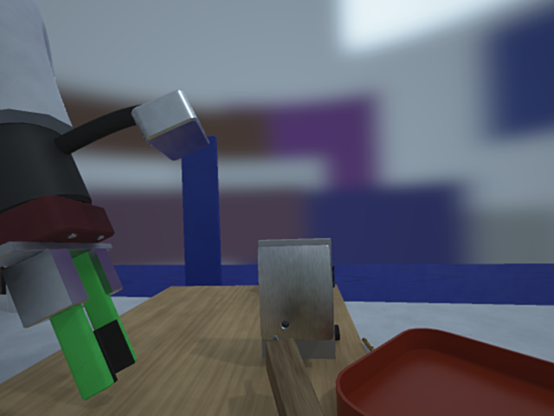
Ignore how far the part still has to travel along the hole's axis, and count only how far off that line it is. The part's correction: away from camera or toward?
Toward the camera.
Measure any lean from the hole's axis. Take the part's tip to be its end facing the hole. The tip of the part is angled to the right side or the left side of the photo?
It is angled to the left side.
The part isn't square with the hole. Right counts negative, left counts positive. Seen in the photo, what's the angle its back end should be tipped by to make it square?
16.8°
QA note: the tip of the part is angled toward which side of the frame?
Left
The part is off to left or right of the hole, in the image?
Left
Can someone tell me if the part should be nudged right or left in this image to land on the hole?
It should be nudged right.
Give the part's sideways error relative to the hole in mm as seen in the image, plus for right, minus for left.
-5.8 mm
